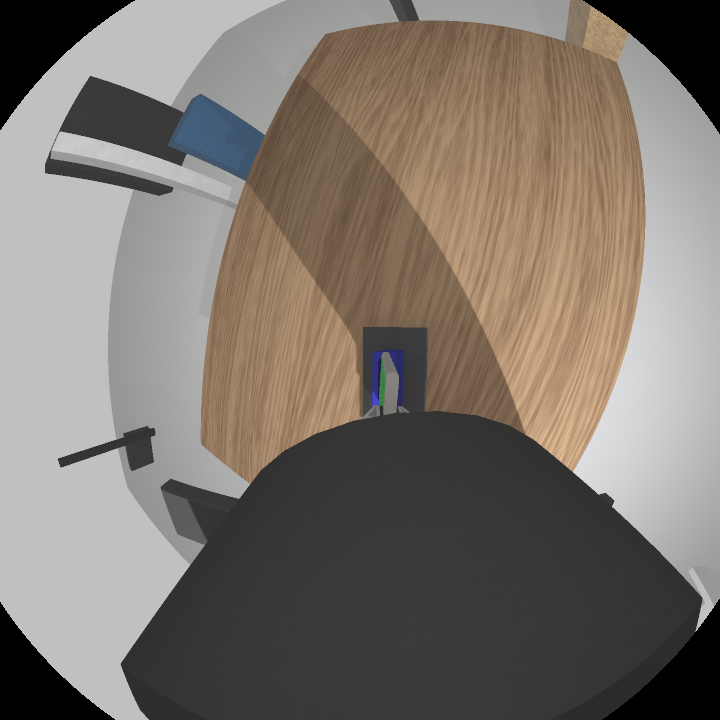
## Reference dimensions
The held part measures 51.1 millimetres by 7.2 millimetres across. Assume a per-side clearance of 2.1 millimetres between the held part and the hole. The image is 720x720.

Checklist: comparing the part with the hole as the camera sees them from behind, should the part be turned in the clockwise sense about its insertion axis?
No

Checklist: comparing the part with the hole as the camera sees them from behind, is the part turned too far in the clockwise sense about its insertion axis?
Yes

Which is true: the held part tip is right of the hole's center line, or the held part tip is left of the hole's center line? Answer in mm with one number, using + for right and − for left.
1.0

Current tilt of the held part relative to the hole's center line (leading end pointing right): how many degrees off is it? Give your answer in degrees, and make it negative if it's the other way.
-19

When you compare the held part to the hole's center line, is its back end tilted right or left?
right

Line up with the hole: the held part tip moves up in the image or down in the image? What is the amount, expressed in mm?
8.1 mm down

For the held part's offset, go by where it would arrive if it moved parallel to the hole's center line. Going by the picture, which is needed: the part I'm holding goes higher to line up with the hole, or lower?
lower

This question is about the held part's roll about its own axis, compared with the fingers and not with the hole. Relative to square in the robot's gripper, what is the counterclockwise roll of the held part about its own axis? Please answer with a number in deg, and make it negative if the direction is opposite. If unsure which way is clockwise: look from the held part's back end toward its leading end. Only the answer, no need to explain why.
0

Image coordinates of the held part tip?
(384, 379)

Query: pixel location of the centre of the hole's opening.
(383, 386)

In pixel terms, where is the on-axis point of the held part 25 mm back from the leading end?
(384, 385)

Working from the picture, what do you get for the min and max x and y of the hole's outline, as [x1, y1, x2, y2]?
[377, 357, 389, 414]

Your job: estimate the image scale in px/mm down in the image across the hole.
1.0

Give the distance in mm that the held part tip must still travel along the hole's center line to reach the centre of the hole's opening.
Hard to tell from this far: roughly 0 to 13 mm. A closer look would help.

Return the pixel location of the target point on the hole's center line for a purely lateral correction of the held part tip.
(382, 387)

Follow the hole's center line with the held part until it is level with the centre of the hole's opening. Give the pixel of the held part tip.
(384, 378)

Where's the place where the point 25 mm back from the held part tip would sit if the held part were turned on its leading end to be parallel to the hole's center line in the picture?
(375, 384)
